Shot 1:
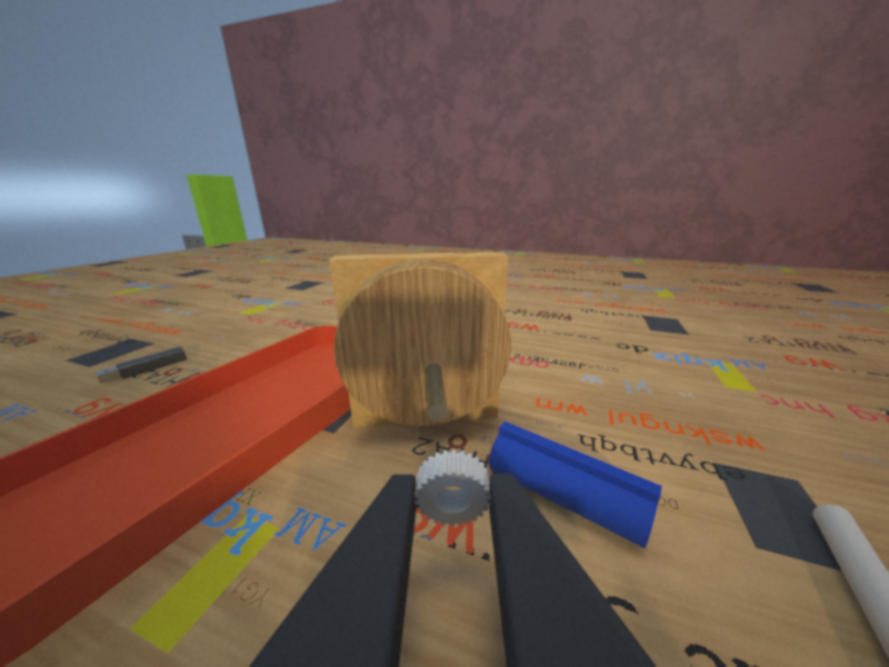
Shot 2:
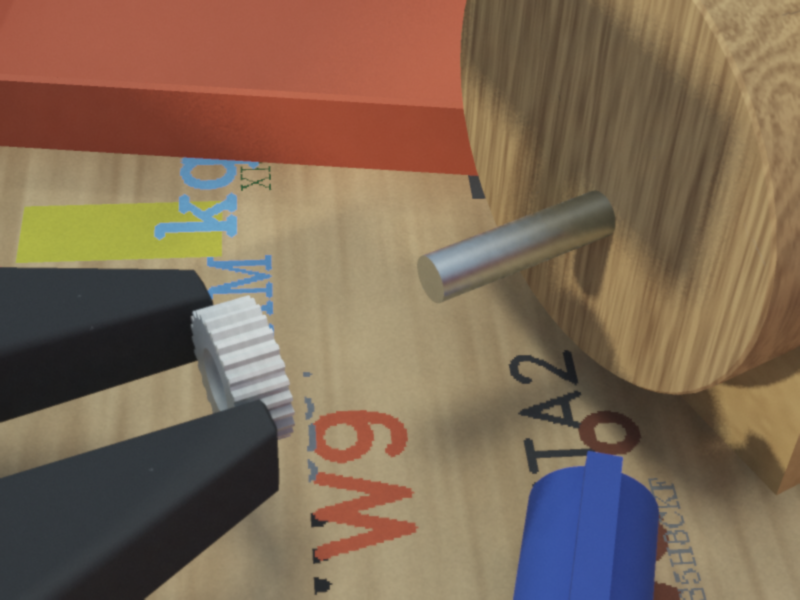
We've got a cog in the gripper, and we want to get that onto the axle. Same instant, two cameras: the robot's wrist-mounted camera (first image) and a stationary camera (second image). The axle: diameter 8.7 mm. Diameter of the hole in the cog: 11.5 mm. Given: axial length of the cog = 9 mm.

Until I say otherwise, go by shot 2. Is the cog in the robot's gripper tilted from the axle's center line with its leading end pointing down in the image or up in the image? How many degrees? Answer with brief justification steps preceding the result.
Leading end at x=267, y=366
10 mm back along its center line: x=209, y=384
If it were straight, that would be at x=211, y=388
The difference has a component of 4.8 px up in the image
At about 6.27 px/mm, that's 4.8 / 6.27 = 0.8 mm
Its back end leans asin(0.8 / 10) = 5° that way, so its leading end points down in the image
Answer: down, 5°
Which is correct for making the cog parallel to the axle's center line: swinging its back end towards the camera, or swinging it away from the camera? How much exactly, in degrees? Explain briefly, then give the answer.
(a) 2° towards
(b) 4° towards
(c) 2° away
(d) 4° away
Leading end at x=267, y=366
10 mm back along its center line: x=209, y=384
If it were straight, that would be at x=211, y=388
The difference has a component of 1.1 px away from the camera
At about 1.55 px/mm, that's 1.1 / 1.55 = 0.7 mm
Its back end leans asin(0.7 / 10) = 4° that way, so its leading end points towards the camera
Answer: b
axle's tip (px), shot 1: x=438, y=413
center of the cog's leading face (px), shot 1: x=452, y=477
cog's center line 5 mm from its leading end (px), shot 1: x=452, y=489
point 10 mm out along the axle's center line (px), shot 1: x=439, y=428
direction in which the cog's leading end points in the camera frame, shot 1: [0.00, -0.40, 0.92]
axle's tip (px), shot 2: x=430, y=279
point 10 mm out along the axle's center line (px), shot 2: x=379, y=299
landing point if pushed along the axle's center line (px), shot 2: x=437, y=298
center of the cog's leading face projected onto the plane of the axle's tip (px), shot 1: x=444, y=417
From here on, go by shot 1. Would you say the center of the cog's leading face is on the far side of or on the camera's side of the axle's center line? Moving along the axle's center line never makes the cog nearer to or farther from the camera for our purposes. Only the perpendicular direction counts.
far side
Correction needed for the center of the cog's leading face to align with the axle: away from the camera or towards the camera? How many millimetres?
towards, 2.5 mm
